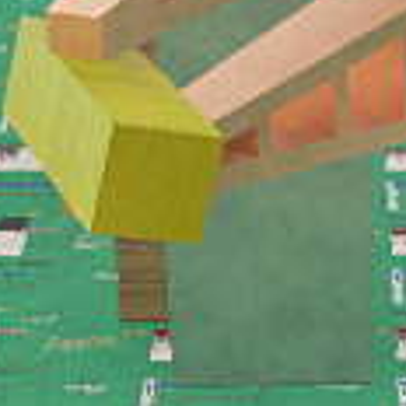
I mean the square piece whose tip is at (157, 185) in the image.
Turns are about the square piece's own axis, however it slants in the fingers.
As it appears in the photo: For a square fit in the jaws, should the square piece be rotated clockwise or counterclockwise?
Counterclockwise

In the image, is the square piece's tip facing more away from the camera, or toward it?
Toward

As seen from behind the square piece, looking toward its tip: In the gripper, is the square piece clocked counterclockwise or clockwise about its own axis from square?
Counterclockwise

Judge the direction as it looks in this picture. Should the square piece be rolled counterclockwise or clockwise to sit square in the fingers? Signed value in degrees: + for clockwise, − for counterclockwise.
-16

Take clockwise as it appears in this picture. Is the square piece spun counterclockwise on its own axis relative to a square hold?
No
